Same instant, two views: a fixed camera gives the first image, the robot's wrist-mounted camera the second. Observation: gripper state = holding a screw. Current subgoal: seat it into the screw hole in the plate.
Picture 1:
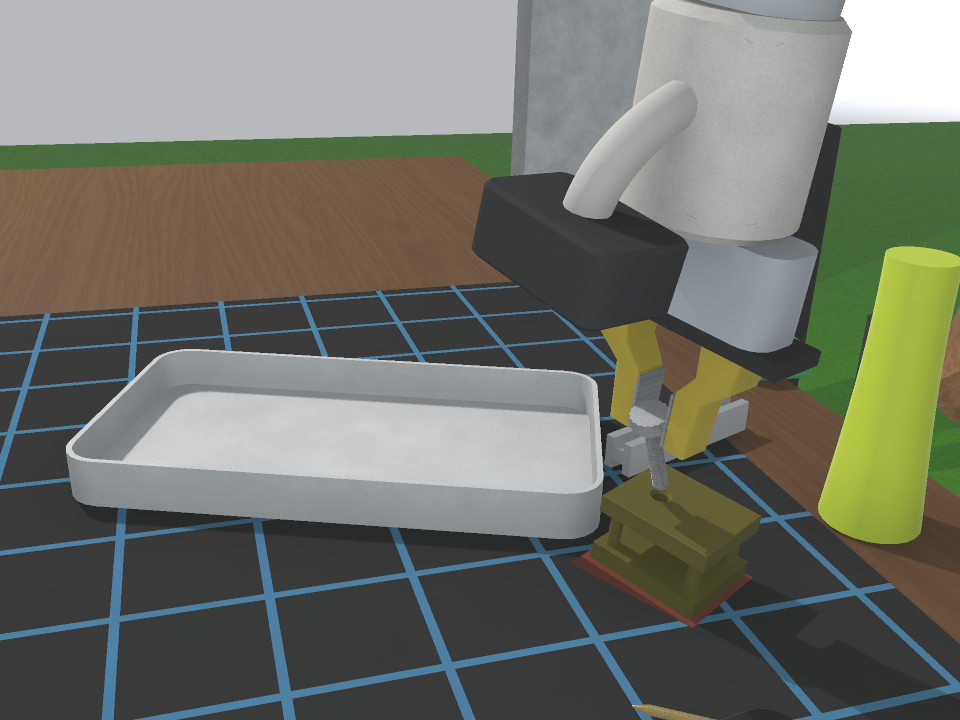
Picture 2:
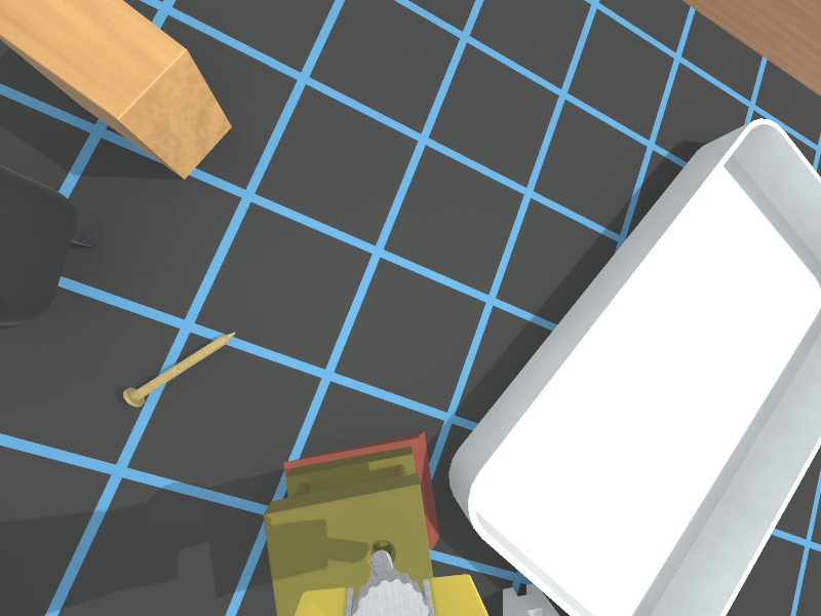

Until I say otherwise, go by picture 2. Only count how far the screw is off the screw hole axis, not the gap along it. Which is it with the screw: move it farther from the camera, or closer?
Move it farther from the camera, 2.1 mm.
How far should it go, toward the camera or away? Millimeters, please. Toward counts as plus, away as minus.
-2.1 mm
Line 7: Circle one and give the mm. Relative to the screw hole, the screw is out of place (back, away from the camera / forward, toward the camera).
Forward, toward the camera, 2.1 mm
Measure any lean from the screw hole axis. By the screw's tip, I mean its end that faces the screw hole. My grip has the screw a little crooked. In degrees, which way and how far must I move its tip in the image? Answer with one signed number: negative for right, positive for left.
-3°
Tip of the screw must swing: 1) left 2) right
2
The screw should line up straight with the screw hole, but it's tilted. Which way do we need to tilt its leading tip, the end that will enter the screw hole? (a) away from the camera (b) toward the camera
b
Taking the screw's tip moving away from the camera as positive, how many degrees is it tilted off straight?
22°
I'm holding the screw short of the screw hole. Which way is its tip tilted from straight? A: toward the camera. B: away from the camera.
B
